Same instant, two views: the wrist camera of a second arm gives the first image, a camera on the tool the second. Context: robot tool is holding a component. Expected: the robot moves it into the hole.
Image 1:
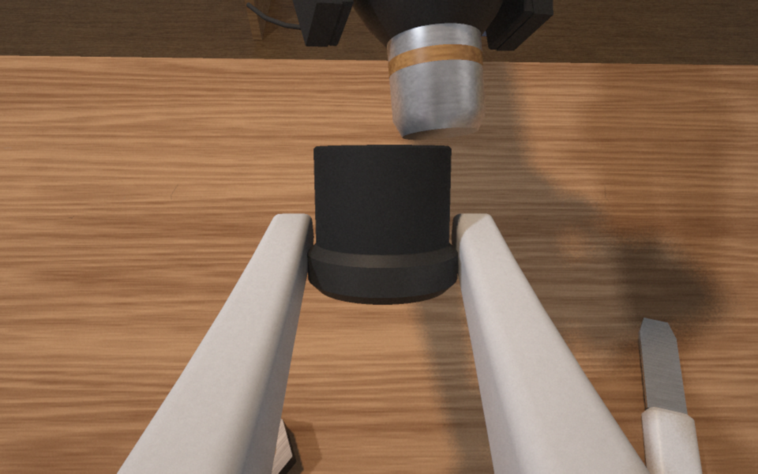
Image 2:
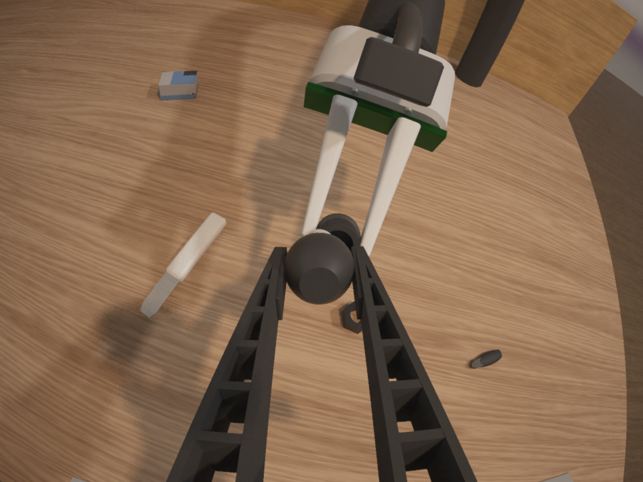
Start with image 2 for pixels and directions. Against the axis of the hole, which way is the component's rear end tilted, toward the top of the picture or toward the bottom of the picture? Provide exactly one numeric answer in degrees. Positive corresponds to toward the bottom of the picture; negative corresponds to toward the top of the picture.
+6
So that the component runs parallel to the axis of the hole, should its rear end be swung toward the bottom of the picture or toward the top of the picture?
up
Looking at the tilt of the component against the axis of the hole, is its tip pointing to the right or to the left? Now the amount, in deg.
left, 3°
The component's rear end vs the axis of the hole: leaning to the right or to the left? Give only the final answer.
right
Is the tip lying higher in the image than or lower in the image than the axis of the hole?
higher
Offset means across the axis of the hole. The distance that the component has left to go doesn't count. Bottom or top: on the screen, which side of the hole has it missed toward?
top
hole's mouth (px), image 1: x=382, y=146
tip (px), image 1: x=439, y=134
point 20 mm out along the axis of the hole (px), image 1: x=382, y=19
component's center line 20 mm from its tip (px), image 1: x=431, y=11
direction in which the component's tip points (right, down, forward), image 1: [0.08, 0.99, 0.08]
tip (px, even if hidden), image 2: x=319, y=242
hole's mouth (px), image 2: x=337, y=245
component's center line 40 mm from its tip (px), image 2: x=319, y=277
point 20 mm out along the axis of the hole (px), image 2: x=337, y=257
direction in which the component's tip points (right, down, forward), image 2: [-0.01, -0.35, 0.94]
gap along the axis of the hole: 2.0 mm
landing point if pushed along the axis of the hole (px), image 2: x=319, y=241
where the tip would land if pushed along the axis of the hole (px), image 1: x=439, y=146
